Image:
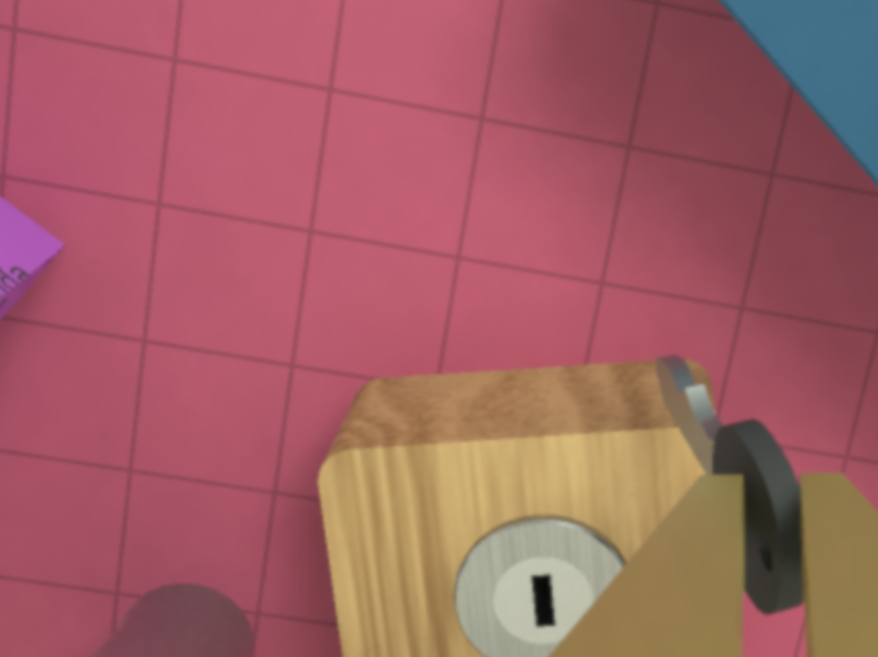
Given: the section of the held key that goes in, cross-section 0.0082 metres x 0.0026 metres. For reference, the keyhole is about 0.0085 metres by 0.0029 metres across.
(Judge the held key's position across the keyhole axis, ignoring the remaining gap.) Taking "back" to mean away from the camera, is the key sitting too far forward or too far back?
too far forward

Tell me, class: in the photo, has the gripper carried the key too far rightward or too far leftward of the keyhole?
It has carried it too far rightward.

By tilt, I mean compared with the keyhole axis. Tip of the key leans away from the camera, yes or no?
No

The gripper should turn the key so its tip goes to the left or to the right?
So the tip goes to the right.

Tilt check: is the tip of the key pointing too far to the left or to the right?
left

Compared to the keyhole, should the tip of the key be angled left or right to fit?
Right.
